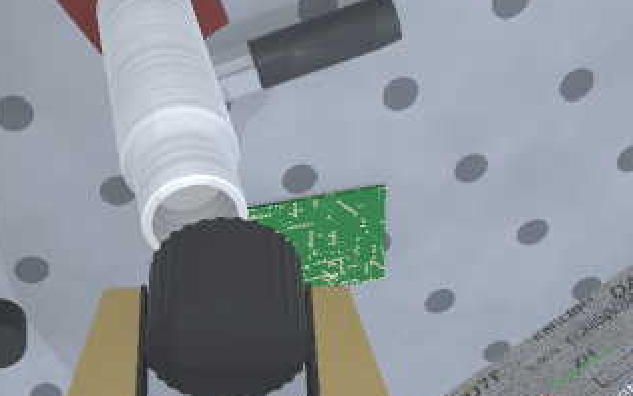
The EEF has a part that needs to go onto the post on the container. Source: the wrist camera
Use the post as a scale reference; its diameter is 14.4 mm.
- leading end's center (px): [226, 273]
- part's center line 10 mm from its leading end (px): [226, 332]
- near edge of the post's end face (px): [184, 178]
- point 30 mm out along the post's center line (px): [234, 382]
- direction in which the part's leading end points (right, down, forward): [-0.01, -0.71, 0.71]
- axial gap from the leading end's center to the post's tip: 8 mm
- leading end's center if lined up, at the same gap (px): [204, 258]
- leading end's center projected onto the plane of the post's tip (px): [216, 236]
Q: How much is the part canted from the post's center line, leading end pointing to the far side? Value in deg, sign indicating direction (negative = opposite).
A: -5
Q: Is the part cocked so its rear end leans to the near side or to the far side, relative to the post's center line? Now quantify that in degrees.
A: far side, 5 degrees
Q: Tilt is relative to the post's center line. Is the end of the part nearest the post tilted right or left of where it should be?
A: right
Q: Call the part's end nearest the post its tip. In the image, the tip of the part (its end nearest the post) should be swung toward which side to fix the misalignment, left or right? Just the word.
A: left
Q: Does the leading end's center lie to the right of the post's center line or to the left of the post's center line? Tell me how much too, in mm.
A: right, 2 mm
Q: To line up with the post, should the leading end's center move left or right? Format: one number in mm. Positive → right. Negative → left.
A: -2
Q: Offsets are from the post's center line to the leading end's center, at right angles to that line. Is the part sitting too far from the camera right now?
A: Yes
